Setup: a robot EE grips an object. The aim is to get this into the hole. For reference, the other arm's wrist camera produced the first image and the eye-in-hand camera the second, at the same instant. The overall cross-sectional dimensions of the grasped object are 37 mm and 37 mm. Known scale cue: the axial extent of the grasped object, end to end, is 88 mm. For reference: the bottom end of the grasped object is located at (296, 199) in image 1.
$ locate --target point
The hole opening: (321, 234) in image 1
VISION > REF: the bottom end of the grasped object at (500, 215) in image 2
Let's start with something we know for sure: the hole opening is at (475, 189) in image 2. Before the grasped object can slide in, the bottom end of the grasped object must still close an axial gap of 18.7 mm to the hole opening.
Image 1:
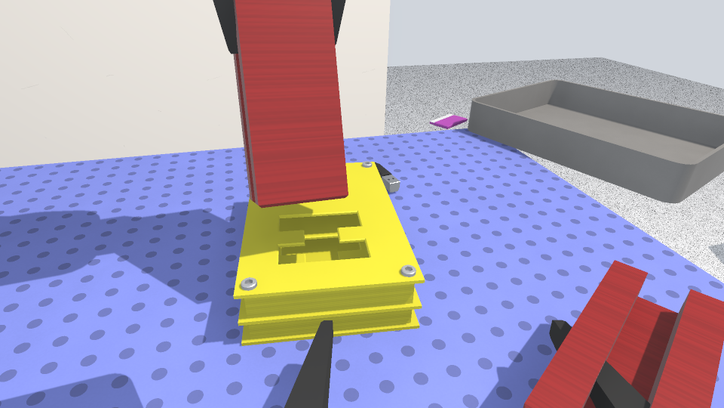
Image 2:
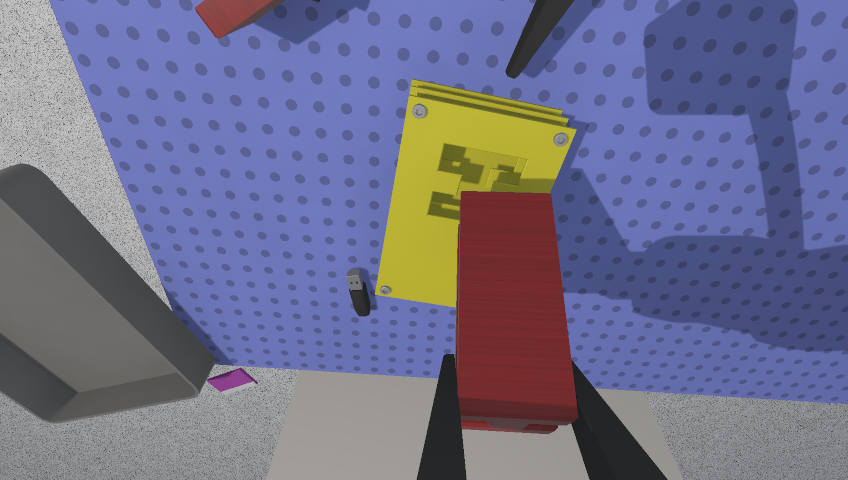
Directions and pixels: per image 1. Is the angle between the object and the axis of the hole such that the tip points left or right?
Right
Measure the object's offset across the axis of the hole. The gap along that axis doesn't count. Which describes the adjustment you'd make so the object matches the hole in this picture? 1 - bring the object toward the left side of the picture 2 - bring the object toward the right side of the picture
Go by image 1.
2
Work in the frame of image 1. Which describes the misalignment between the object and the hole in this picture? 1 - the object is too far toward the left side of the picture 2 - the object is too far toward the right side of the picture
1
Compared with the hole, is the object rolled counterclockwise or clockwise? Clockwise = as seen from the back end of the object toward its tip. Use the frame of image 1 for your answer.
Counterclockwise
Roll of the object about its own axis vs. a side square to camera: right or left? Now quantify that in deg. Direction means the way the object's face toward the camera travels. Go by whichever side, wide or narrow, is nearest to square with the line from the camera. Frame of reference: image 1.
Right, 10°
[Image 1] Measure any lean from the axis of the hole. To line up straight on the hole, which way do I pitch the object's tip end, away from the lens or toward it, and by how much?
Away from the lens, 24°
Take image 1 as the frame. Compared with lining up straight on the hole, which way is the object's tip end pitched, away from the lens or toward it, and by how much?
Toward the lens, 24°
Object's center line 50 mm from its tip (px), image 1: (284, 84)
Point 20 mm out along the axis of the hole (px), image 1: (320, 197)
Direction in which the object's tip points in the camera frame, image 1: [0.09, 0.99, 0.11]
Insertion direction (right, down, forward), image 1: [-0.02, 0.87, 0.49]
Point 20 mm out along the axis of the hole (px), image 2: (478, 210)
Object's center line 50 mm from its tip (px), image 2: (504, 321)
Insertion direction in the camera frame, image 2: [0.02, -0.58, 0.81]
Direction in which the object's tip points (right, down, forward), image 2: [0.06, -0.86, 0.51]
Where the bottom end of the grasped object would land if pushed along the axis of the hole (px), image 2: (495, 194)
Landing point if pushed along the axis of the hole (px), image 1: (298, 235)
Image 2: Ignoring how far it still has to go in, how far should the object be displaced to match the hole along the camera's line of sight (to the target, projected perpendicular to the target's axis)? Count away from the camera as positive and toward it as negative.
-5.4 mm
